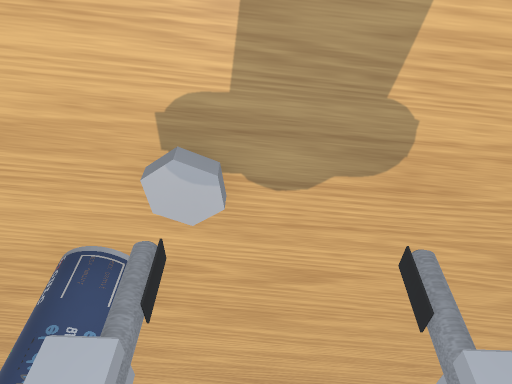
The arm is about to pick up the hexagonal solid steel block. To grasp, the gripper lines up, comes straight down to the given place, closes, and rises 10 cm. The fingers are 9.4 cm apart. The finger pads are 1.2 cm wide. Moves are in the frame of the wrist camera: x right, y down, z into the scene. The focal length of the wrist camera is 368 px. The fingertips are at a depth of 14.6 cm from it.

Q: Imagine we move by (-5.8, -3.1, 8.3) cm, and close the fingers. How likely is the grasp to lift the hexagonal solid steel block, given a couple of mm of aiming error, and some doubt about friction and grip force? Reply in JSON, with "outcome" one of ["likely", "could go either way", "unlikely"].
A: {"outcome": "could go either way"}

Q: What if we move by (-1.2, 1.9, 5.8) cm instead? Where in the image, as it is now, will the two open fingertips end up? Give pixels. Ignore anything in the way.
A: (169, 267) and (339, 272)

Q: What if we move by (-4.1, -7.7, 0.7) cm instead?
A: (68, 61) and (295, 67)
